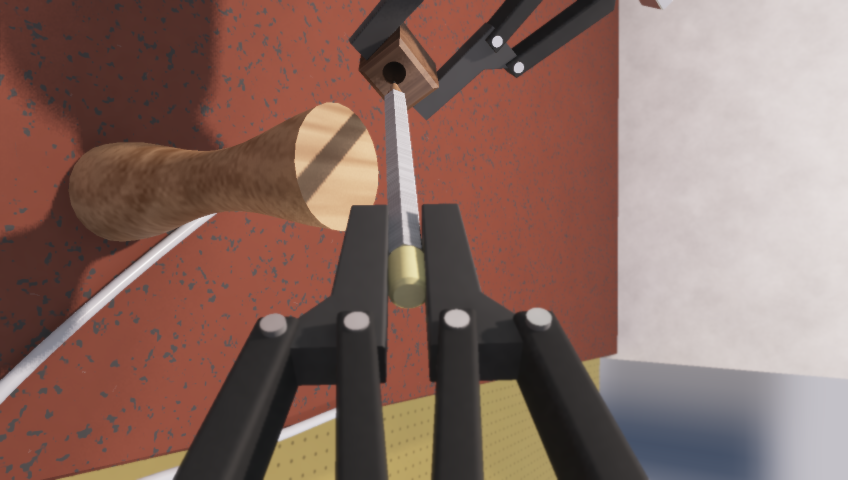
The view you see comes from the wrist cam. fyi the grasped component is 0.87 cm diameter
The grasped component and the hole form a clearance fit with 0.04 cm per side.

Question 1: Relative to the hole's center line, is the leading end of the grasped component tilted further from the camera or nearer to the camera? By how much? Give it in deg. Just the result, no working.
Further, 2°

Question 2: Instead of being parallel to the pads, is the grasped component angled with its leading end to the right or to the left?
Left

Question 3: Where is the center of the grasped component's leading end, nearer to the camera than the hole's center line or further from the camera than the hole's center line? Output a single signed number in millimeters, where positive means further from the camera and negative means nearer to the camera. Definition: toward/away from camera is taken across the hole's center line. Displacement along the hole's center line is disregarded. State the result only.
3.6

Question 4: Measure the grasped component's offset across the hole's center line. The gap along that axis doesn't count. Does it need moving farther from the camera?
No.

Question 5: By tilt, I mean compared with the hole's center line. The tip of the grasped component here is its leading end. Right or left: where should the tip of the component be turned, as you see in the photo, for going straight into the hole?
right

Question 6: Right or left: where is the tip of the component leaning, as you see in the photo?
left

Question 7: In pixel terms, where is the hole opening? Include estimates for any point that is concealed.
(394, 73)

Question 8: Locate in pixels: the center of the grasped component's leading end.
(393, 82)

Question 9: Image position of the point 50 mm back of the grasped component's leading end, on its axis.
(397, 133)

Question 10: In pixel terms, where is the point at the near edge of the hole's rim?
(394, 61)

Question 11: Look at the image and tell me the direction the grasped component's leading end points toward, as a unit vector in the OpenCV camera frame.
[-0.07, -0.57, 0.82]

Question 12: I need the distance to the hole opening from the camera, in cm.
23.5 cm

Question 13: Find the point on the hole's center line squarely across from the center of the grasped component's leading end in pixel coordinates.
(394, 73)

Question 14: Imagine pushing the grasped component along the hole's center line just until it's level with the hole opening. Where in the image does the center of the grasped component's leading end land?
(393, 81)
